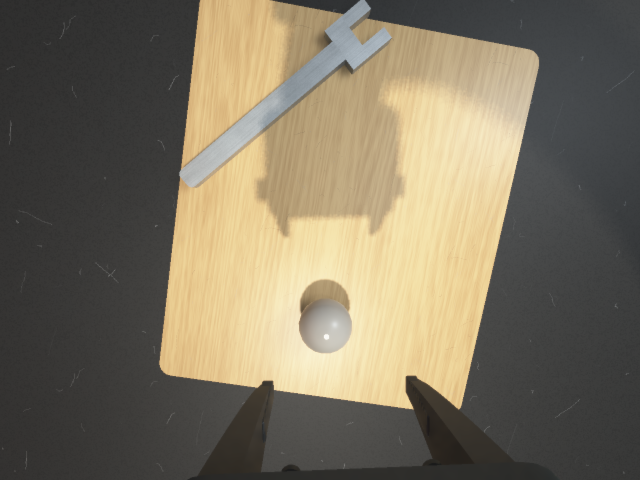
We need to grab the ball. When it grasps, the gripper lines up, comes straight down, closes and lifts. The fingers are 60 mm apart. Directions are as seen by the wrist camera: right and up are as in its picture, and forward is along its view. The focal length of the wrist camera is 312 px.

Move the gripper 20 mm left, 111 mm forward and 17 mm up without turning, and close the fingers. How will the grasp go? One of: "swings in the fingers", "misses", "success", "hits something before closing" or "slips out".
hits something before closing

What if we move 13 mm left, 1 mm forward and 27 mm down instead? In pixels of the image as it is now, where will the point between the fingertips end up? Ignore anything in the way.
[310, 443]

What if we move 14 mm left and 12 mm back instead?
[308, 399]

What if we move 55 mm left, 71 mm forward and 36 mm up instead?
[252, 285]

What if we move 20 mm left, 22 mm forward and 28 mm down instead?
[299, 419]

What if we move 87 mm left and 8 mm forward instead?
[158, 378]

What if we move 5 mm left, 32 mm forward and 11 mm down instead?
[326, 379]

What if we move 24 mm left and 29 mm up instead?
[288, 323]
